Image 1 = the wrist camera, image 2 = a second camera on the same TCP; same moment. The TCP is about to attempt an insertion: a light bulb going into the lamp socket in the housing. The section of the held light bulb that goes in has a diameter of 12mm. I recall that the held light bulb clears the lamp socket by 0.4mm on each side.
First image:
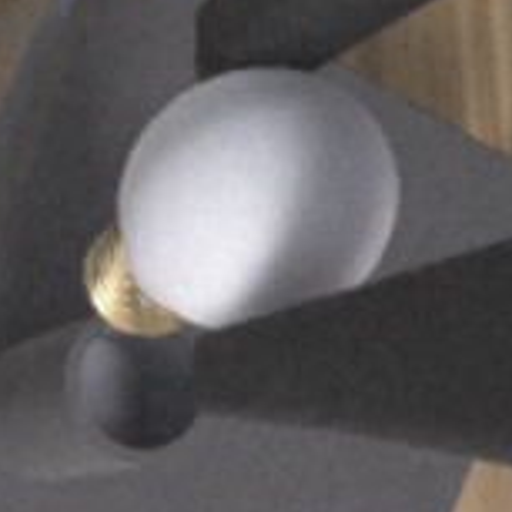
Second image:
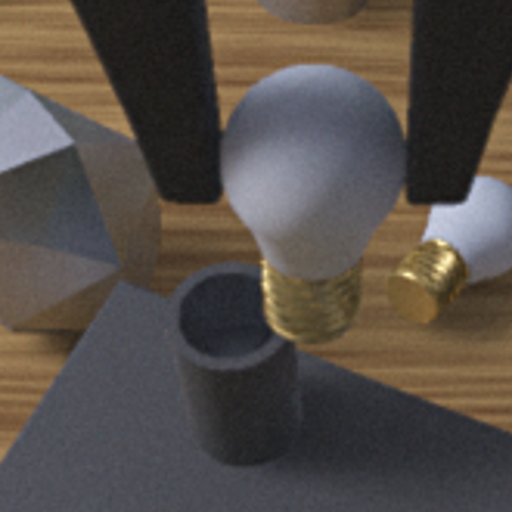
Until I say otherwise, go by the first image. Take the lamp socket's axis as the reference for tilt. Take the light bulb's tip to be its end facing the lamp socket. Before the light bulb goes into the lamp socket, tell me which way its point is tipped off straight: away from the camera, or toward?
Away
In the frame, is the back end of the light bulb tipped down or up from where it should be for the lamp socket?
up
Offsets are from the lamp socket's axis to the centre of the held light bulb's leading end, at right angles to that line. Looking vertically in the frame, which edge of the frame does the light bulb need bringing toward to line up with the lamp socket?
The bottom edge
